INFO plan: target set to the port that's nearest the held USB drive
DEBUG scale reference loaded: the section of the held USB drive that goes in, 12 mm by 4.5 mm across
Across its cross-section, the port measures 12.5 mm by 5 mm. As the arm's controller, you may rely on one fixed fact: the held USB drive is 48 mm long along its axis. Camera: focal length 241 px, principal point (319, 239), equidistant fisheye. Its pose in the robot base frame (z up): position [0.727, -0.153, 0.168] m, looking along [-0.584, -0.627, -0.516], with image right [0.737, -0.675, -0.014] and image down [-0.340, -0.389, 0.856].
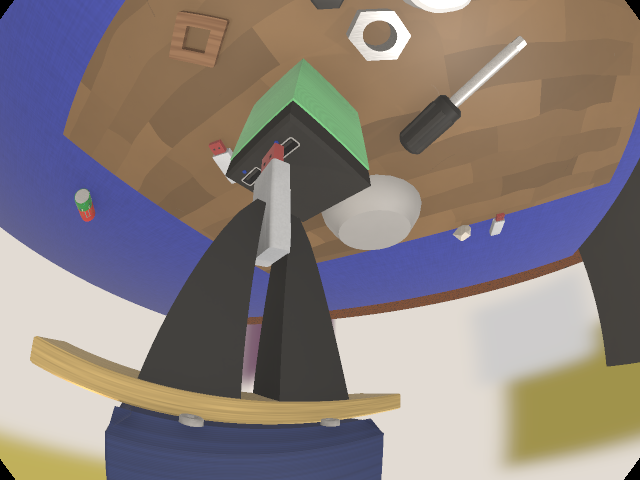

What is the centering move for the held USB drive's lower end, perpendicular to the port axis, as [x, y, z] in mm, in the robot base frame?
[3.5, -3.8, 0.0]

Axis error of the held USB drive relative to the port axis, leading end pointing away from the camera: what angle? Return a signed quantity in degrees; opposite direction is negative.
-3.8

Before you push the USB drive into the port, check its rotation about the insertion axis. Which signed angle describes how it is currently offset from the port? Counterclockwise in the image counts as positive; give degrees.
+10.4°

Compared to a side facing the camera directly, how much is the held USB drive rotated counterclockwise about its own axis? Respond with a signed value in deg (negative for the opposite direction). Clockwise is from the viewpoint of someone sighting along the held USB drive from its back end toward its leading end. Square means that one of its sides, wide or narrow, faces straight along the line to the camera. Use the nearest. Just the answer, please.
-26.0

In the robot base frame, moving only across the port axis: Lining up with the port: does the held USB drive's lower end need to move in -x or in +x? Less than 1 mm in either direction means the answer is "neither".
+x

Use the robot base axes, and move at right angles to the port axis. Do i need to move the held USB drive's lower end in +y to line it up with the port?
no

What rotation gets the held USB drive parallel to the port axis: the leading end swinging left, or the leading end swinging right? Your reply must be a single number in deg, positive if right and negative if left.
6.4

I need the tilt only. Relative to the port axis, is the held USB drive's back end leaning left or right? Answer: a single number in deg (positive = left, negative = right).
-6.4

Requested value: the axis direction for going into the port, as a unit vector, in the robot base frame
[0.00, 0.00, -1.00]

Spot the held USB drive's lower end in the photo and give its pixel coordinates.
(272, 152)

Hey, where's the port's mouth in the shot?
(285, 149)

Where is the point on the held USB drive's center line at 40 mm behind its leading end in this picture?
(269, 235)

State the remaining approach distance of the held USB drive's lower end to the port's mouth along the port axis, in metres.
0.0031 m

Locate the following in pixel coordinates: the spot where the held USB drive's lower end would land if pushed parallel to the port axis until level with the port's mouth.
(273, 148)

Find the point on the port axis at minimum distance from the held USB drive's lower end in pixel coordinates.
(284, 153)
